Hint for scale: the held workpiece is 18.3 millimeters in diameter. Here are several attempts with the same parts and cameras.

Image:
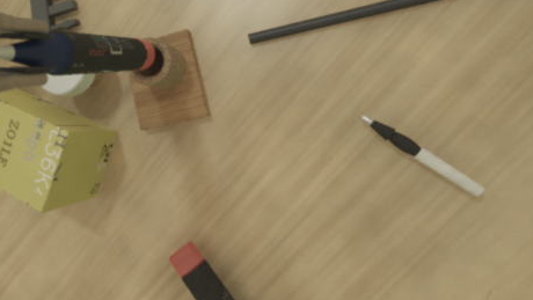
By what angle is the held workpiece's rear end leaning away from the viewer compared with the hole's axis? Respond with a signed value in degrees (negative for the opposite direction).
-2.8
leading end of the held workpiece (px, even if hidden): [140, 54]

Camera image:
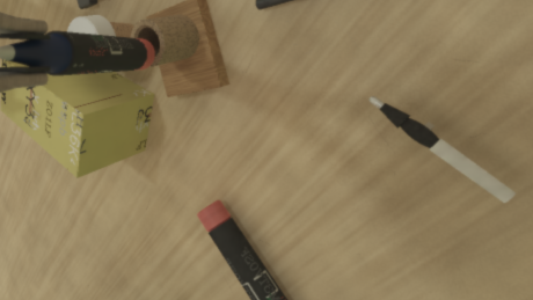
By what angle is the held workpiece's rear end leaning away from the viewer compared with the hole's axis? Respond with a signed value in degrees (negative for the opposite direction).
-24.8
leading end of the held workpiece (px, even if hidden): [140, 54]

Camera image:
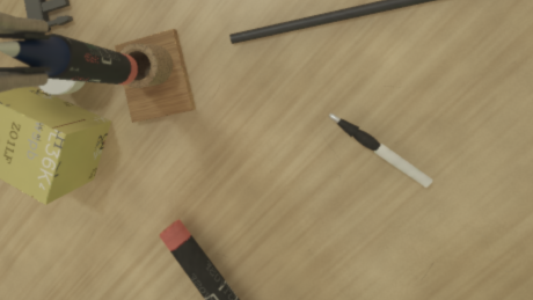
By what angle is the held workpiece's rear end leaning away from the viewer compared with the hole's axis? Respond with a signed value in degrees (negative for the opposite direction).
-6.3
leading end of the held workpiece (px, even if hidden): [123, 69]

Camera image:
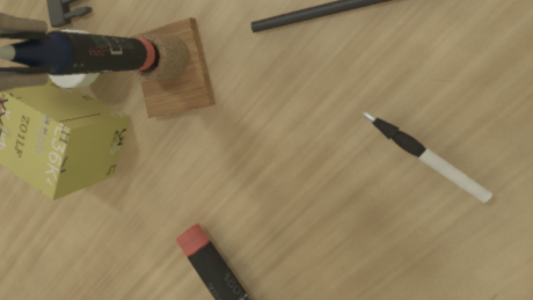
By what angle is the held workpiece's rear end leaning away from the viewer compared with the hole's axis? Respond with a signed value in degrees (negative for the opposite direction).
-9.6
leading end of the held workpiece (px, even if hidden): [140, 54]

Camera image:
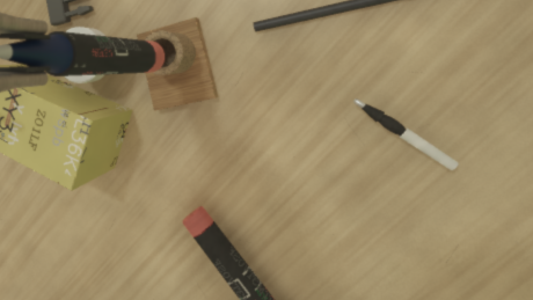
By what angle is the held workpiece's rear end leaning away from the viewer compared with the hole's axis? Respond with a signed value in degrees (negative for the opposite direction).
3.5
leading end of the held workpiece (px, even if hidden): [150, 56]

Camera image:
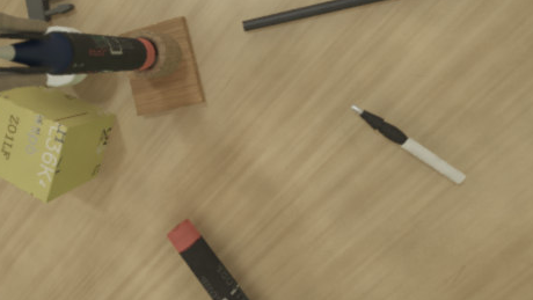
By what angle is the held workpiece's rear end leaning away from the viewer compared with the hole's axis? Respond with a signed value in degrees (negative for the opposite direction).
0.0
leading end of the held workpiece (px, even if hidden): [140, 54]

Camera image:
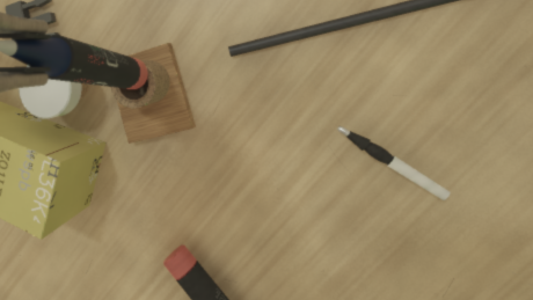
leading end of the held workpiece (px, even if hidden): [133, 73]

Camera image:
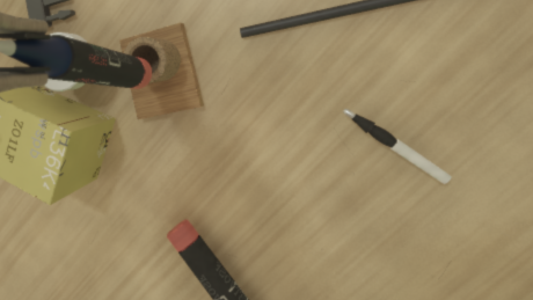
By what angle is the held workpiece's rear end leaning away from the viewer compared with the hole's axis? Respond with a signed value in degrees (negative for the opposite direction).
0.0
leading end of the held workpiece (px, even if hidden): [137, 73]
